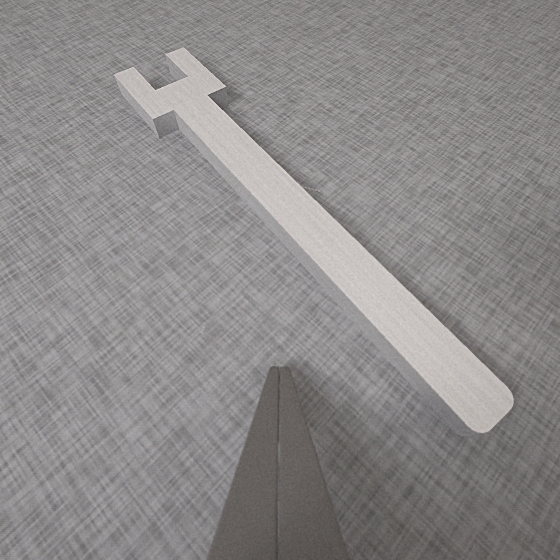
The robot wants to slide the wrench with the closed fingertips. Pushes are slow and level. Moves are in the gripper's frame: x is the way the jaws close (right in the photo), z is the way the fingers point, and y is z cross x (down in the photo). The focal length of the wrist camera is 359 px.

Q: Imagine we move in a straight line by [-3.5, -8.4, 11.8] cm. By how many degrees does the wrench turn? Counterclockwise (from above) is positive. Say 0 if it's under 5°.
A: -8

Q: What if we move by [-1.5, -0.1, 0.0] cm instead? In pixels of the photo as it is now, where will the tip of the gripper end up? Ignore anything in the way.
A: [240, 369]

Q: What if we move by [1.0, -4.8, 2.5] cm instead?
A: [306, 226]
